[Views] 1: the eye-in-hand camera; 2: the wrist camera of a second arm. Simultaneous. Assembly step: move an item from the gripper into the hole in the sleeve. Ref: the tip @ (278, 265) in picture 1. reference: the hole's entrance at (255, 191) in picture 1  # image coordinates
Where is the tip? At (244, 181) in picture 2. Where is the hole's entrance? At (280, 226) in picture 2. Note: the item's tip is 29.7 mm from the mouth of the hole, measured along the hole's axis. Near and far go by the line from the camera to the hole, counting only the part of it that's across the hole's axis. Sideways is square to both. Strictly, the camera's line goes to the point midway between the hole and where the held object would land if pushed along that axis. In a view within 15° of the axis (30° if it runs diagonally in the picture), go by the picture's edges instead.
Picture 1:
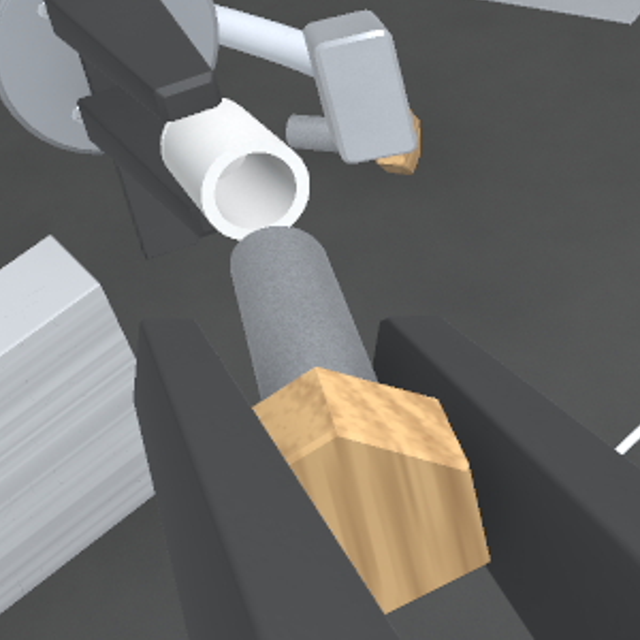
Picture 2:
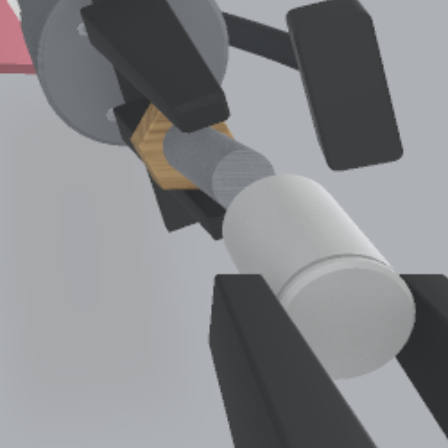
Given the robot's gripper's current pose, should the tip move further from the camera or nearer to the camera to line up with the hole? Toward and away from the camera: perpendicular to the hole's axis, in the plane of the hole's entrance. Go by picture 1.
Further
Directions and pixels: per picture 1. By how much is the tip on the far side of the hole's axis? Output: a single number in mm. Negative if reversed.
-6.9
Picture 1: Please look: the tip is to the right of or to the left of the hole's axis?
Left
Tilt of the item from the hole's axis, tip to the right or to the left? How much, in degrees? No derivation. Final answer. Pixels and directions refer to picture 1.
Right, 14 deg
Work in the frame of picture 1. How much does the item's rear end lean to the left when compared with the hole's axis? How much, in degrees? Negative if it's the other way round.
+14
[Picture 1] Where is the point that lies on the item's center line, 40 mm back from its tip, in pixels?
(348, 483)
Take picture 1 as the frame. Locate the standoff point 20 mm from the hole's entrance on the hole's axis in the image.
(305, 242)
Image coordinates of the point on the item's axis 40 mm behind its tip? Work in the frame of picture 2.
(184, 142)
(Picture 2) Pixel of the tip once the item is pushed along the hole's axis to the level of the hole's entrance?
(299, 265)
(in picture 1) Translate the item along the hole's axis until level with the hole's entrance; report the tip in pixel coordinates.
(209, 184)
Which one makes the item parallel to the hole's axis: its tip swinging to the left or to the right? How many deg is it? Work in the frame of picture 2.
Left, 11 deg
